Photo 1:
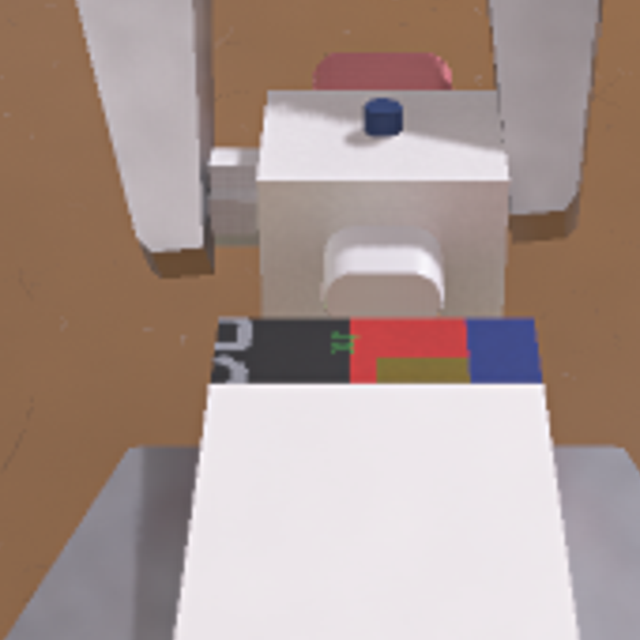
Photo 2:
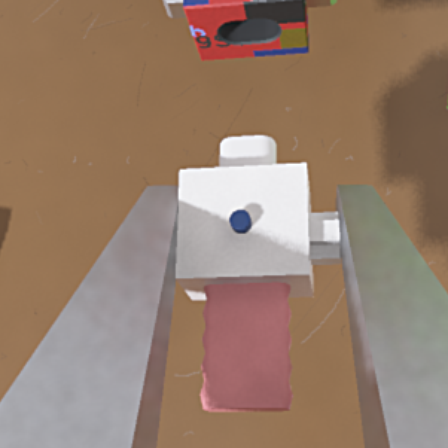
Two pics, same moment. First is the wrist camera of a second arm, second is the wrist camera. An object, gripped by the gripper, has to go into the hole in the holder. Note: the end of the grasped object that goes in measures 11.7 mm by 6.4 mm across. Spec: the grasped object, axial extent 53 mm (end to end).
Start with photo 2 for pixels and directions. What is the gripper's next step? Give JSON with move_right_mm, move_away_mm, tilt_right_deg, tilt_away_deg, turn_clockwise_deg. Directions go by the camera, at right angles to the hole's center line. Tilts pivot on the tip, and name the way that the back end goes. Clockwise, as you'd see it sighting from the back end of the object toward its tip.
{"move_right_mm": 0.2, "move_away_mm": -3.5, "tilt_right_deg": 0, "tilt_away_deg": 0, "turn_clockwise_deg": 0}

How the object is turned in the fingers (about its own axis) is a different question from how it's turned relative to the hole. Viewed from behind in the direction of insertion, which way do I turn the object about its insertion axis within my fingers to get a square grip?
Clockwise

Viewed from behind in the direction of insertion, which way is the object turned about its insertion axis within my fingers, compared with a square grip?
Anticlockwise

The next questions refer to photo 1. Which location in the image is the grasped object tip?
(382, 300)

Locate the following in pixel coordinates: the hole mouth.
(376, 418)

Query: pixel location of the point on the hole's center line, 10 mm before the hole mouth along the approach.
(376, 354)

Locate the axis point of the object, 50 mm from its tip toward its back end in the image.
(382, 89)

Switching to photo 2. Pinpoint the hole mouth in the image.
(249, 32)

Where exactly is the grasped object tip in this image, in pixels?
(247, 143)

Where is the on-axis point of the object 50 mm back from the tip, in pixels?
(246, 390)

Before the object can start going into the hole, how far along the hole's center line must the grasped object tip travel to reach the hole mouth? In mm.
25 mm

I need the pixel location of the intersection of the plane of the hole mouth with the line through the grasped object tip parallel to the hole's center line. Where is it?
(248, 41)

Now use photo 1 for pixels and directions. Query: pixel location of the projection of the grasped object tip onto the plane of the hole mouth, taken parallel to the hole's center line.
(383, 452)
